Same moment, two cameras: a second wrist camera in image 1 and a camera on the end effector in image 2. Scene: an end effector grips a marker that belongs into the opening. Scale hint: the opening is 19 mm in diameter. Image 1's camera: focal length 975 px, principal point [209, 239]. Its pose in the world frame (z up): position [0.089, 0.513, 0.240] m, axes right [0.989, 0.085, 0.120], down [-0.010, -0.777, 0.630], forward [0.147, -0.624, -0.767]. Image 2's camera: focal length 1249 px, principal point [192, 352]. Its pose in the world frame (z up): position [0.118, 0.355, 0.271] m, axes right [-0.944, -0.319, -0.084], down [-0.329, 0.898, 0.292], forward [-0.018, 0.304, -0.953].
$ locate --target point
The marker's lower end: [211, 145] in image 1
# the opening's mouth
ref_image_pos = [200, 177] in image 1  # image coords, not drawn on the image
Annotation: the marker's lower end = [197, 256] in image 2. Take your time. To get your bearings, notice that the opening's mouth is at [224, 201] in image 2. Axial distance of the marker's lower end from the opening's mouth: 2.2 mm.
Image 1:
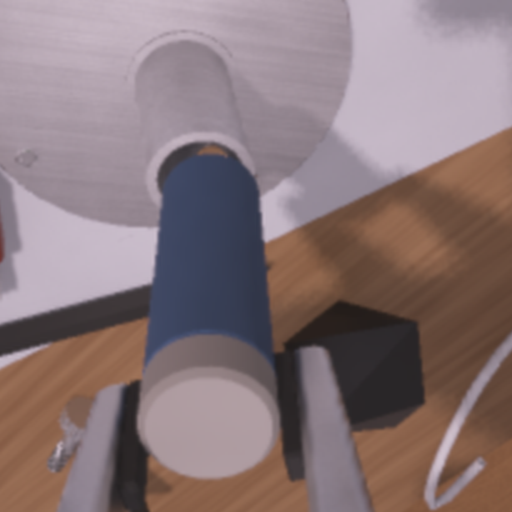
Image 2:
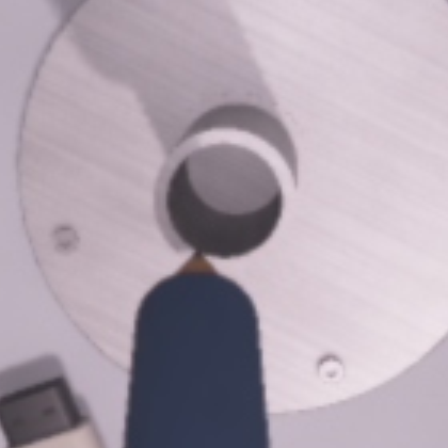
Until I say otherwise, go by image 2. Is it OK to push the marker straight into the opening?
No. Swing the marker's rear end 4° left and 12° toward the top of the picture, pivoting on its leading end. Move the marker 4.2 mm right and 8.7 mm toward the top of the picture. Then slide it straight in.
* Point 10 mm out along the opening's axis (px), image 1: [206, 205]
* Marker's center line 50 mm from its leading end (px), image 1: [210, 269]
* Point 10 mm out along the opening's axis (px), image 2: [220, 213]
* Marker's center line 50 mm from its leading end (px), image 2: [196, 419]
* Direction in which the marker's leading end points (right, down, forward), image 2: [0.01, -0.48, 0.88]
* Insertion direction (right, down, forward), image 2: [0.08, -0.29, 0.95]
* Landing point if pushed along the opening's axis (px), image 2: [198, 253]
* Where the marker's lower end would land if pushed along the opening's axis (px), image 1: [210, 140]
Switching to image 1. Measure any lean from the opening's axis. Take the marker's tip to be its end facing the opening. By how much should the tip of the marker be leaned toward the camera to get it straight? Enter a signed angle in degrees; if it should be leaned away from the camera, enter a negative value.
12°
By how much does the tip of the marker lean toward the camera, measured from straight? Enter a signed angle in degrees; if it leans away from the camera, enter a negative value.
-12°
